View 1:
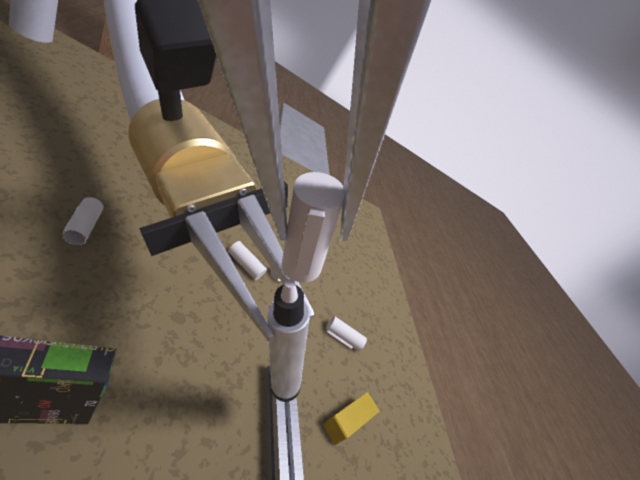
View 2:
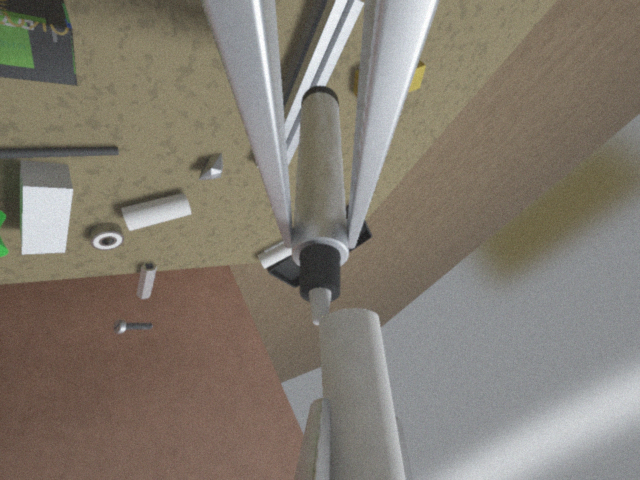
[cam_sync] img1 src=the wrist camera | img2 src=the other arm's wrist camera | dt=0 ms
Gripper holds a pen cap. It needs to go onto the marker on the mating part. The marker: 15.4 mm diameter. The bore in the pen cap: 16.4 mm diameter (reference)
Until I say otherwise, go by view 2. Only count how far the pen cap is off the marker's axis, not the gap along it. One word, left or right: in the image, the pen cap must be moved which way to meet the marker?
left
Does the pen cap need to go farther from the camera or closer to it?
Farther from the camera, by 4.3 mm.
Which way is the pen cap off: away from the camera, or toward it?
toward
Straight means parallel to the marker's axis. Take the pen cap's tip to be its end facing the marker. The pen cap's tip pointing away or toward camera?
toward
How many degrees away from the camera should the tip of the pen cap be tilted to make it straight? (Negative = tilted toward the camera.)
5°
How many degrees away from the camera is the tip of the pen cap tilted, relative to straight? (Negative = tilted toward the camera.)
-5°
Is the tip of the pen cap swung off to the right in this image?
No.
